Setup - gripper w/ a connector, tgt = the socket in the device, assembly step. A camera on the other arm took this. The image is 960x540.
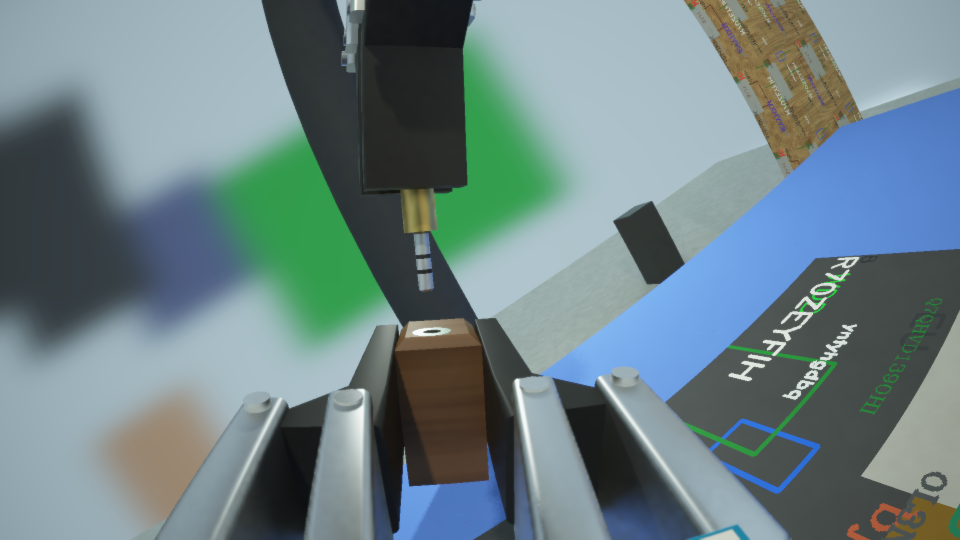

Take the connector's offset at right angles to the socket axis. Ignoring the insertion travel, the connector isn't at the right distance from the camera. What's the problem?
It's too far from the camera.
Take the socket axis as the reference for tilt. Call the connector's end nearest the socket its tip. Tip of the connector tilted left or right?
Right
